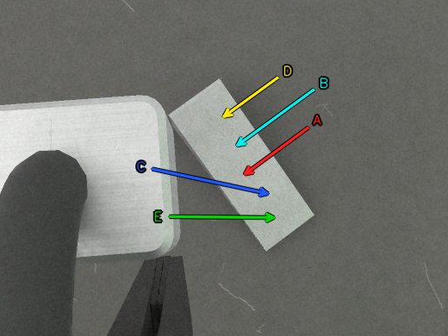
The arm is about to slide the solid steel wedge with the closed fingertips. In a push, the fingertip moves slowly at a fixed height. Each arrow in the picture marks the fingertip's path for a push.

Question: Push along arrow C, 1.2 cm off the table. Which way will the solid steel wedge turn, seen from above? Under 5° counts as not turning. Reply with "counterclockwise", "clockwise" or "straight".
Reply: counterclockwise
